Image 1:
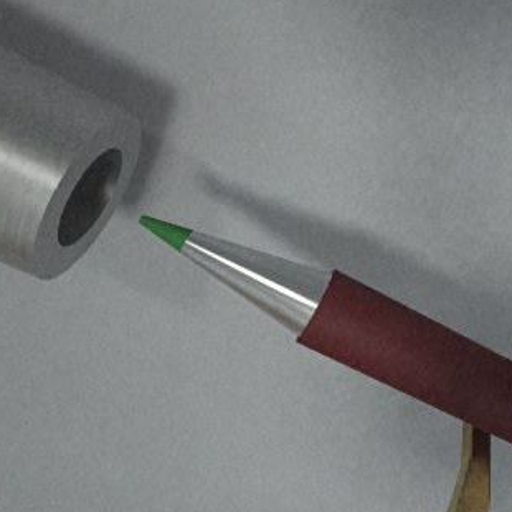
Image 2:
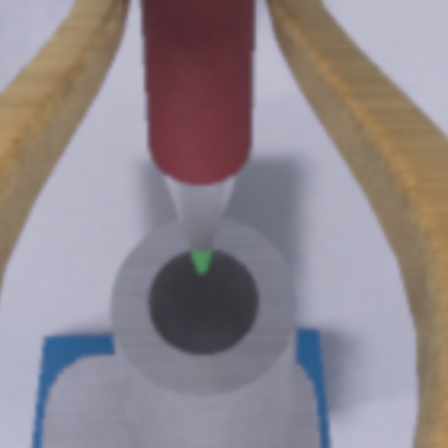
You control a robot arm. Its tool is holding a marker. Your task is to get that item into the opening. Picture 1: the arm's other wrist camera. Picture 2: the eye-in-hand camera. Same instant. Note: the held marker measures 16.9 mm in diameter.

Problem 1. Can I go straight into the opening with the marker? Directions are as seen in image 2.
Yes. It's lined up and straight, so slide it straight in.
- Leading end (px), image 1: [141, 218]
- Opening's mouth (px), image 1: [91, 197]
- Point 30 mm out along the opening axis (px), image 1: [249, 272]
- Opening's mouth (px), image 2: [203, 299]
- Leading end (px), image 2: [201, 268]
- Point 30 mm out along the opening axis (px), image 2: [197, 199]
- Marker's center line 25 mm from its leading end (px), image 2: [200, 181]
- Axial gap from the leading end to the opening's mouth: 0.0087 m
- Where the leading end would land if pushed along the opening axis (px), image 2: [203, 296]
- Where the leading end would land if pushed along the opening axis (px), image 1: [93, 196]
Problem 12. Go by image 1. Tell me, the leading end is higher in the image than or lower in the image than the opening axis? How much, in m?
0.0004 m higher
